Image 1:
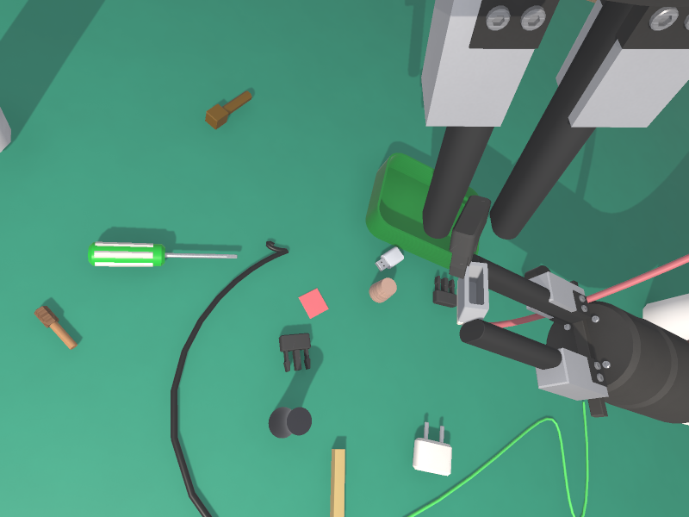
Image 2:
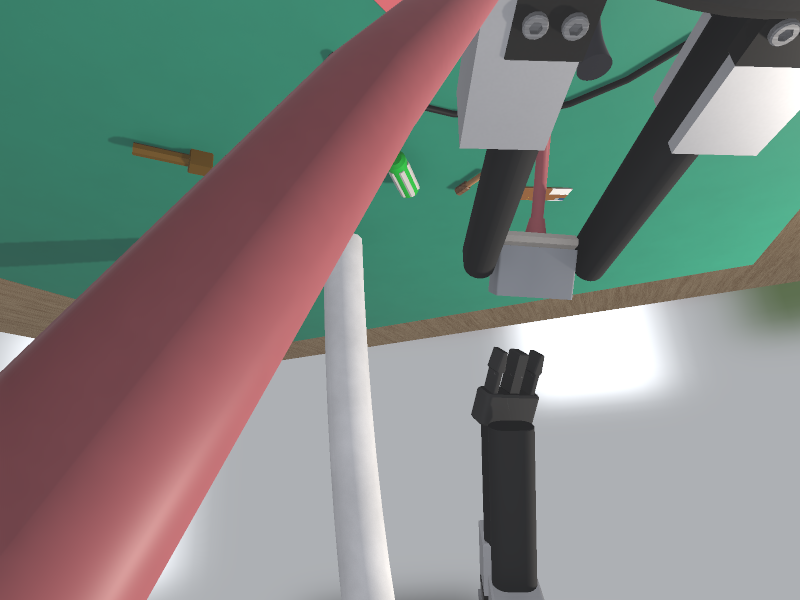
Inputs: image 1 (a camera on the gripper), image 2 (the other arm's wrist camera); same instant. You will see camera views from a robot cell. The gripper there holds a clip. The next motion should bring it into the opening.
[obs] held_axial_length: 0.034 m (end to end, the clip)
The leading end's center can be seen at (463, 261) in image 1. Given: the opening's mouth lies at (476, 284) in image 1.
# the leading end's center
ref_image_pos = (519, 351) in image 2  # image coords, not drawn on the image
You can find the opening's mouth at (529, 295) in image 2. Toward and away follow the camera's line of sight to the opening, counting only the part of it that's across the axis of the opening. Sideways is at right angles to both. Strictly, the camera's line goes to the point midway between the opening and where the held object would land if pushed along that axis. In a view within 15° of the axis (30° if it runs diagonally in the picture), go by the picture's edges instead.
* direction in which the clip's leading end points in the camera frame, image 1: [0.09, 0.66, 0.74]
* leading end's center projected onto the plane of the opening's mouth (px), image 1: (454, 286)
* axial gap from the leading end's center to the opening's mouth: 2.7 cm

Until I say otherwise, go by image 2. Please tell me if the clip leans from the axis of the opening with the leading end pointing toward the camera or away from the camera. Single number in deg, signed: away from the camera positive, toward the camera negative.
-1
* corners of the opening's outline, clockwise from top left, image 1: (468, 265), (483, 266), (484, 305), (469, 303)

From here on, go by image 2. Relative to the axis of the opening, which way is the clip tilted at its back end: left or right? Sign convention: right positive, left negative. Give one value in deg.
-8

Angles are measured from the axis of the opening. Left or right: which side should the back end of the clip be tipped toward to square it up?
Right
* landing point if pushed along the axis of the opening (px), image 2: (525, 292)

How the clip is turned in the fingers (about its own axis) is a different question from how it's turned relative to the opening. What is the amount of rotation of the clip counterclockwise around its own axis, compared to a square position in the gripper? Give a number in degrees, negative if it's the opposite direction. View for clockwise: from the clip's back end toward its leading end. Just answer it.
-28
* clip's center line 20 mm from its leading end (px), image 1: (468, 235)

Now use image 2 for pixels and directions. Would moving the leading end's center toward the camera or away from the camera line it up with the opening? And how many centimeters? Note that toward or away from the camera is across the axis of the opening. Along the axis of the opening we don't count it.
1.3 cm toward

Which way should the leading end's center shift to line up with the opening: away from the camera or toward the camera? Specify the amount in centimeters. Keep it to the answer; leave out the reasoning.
1.3 cm toward

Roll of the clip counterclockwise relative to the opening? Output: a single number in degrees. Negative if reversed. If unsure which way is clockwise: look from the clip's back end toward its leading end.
-19
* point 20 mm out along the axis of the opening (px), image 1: (484, 266)
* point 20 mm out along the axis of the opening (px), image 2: (524, 342)

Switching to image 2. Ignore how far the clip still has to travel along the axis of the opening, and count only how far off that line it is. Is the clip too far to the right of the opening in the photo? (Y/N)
N

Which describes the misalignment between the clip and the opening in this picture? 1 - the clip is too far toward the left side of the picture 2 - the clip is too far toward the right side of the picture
1

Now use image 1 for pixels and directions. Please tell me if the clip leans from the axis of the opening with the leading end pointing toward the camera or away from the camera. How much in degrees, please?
6 degrees toward

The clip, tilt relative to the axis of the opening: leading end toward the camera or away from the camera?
toward
